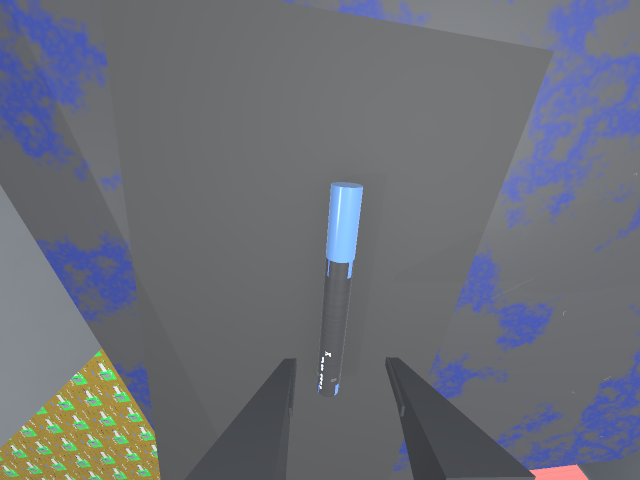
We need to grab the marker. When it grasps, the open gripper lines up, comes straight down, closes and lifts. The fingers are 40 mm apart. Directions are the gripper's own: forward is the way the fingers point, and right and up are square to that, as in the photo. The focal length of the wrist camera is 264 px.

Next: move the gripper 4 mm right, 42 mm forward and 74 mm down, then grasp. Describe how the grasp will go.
The fingers miss it, and close on air.

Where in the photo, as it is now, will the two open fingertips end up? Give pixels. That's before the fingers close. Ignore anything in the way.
(310, 394) and (367, 393)
